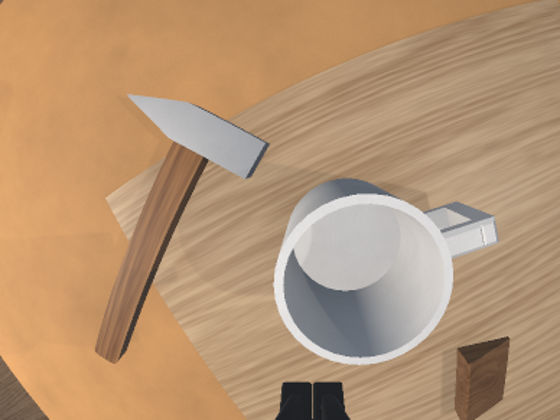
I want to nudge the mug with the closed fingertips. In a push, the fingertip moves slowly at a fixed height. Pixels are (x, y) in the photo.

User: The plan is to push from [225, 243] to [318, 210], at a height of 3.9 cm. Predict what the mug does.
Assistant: It slides, and turns clockwise by about 20° (seen from above).
